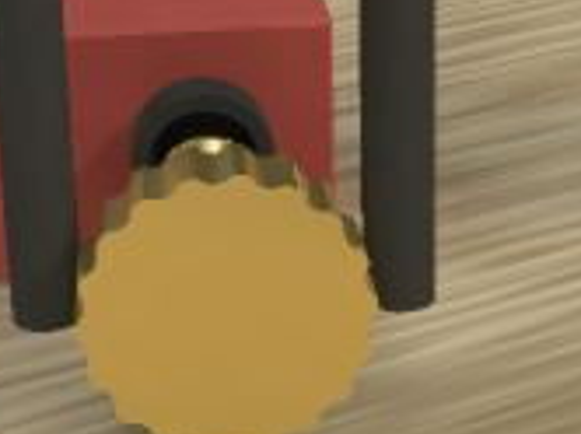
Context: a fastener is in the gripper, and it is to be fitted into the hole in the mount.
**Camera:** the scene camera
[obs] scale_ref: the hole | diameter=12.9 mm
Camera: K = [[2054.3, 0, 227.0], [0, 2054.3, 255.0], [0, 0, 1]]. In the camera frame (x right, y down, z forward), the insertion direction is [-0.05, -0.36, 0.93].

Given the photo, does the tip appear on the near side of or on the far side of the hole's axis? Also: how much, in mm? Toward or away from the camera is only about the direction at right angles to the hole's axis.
0.0 mm
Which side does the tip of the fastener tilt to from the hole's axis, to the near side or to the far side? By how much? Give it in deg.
0°
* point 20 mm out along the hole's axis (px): (212, 225)
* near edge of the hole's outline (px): (197, 111)
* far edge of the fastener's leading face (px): (214, 232)
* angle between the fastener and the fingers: 90°
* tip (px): (208, 185)
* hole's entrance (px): (204, 164)
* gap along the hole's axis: 7.2 mm
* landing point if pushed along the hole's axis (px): (205, 164)
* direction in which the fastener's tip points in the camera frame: [-0.06, -0.36, 0.93]
